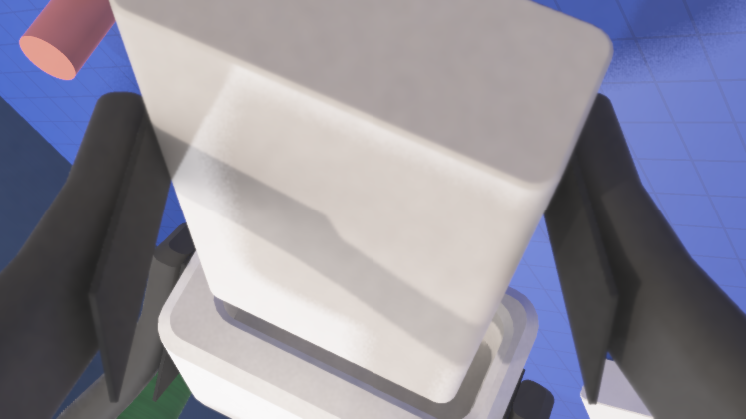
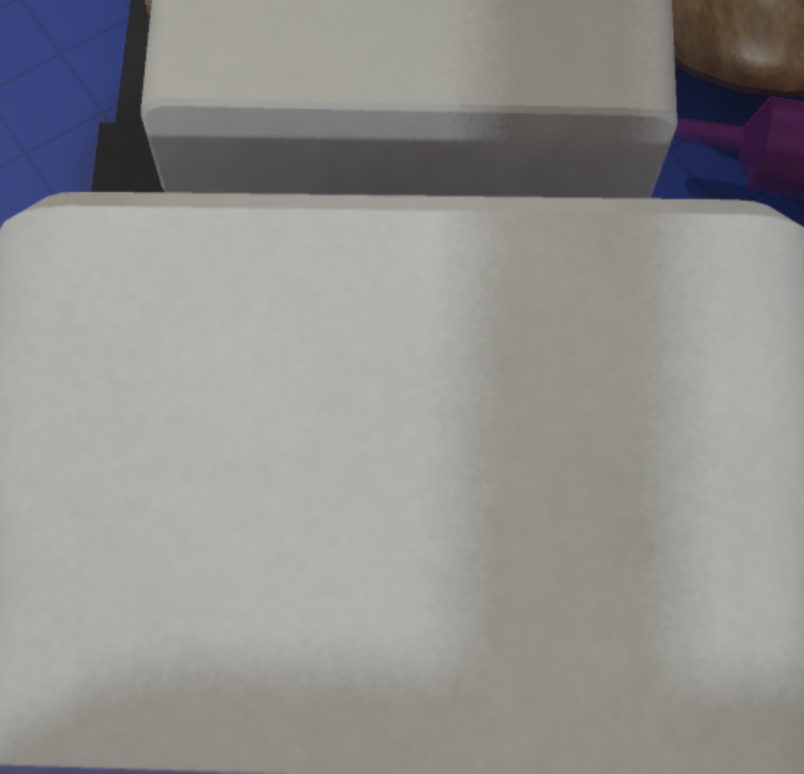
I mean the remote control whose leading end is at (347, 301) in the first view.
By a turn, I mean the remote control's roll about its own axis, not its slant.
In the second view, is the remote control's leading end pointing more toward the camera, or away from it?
toward
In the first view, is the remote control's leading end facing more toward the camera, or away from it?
away
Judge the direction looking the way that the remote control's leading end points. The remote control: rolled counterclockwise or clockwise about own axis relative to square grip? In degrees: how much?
25 deg clockwise
